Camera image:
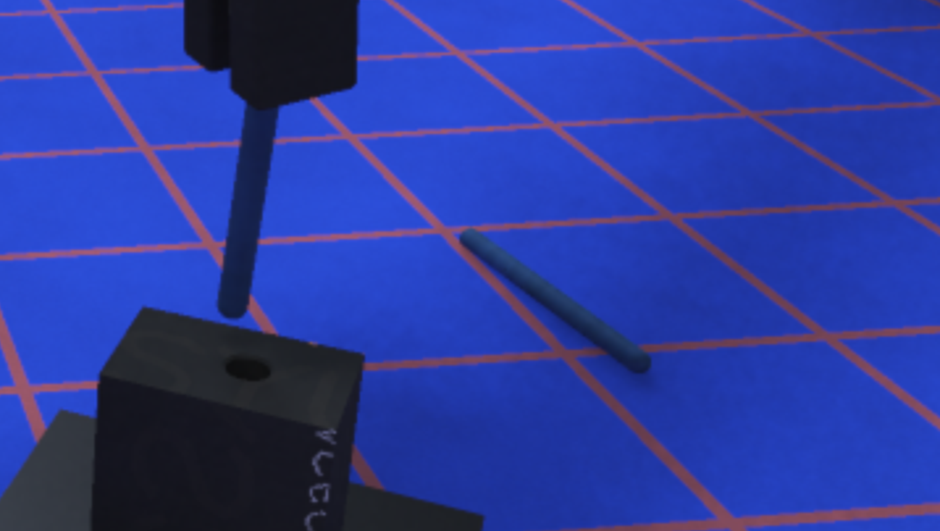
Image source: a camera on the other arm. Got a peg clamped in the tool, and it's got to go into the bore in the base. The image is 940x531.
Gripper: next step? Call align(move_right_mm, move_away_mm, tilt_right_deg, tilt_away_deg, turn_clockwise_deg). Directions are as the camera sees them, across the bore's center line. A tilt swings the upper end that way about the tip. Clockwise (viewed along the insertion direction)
align(2.8, -5.9, -3, 6, 0)

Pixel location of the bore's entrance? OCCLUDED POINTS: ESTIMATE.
x=248, y=367

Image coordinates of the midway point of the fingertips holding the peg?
x=267, y=70

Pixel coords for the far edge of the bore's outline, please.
x=249, y=355

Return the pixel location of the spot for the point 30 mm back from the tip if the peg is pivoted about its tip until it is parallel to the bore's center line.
x=249, y=109

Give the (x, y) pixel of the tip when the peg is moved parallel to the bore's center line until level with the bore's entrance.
x=228, y=341

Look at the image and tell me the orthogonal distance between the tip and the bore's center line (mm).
7 mm
